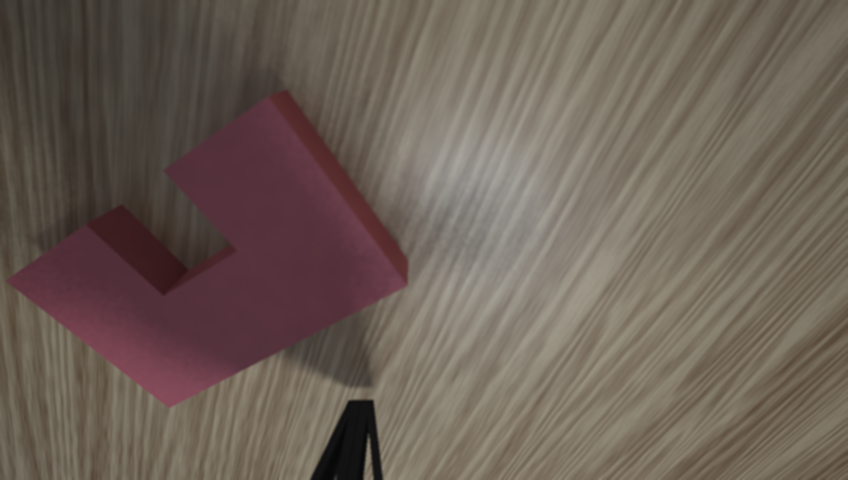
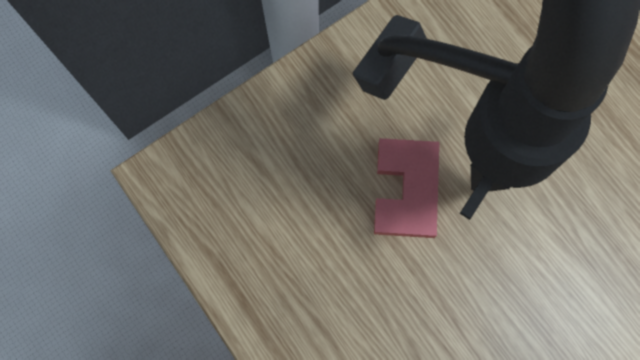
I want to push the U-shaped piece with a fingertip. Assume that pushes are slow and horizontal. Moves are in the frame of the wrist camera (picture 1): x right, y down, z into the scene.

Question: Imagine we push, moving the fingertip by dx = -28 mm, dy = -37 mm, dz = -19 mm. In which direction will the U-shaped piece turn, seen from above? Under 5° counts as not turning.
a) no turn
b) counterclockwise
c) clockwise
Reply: a

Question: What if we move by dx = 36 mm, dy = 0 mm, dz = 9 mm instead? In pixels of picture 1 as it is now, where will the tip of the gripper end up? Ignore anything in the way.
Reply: (476, 395)
